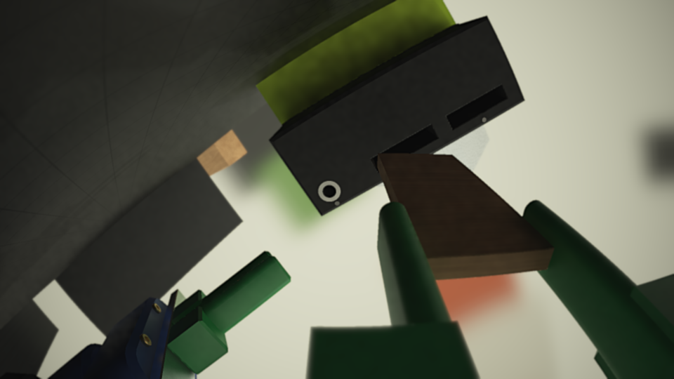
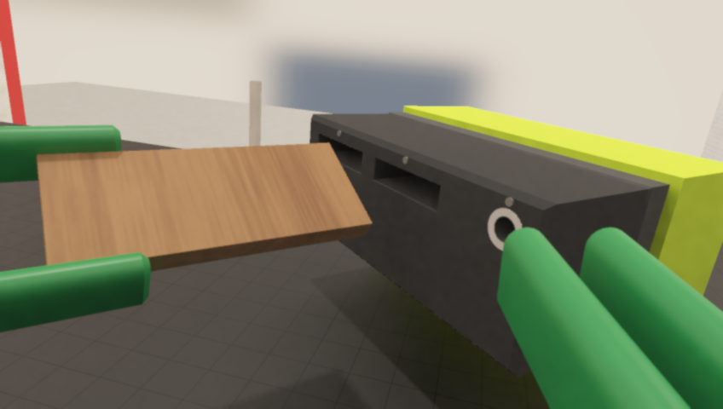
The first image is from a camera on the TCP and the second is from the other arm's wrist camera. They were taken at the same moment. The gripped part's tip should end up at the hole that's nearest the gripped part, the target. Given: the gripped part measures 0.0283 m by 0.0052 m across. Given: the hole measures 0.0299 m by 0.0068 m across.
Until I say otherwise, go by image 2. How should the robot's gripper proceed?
Roll the gripped part 31° counterclockwise, as seen from its rear end. Then slide it straight in.
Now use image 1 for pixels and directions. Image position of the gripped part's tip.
[415, 160]
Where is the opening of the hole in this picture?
[404, 148]
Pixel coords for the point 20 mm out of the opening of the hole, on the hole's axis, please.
[415, 162]
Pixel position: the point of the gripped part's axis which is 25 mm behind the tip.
[433, 184]
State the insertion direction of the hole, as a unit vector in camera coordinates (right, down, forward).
[0.00, -0.36, 0.93]
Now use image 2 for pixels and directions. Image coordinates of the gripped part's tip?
[346, 187]
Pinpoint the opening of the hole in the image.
[403, 182]
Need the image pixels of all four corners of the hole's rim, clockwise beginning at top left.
[375, 158], [439, 186], [436, 211], [373, 179]
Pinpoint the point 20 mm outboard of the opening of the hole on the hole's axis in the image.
[342, 188]
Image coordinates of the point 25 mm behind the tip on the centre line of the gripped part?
[255, 196]
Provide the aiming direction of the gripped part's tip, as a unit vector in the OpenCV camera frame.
[0.84, -0.10, 0.53]
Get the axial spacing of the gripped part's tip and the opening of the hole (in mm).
18.4
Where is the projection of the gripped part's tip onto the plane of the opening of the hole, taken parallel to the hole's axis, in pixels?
[402, 181]
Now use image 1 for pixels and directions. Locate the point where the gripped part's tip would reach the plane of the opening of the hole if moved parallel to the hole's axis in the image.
[405, 147]
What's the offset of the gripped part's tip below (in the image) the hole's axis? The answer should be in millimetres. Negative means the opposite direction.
-0.2
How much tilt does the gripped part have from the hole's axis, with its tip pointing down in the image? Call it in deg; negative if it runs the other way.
0
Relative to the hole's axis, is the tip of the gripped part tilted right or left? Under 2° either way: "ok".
ok
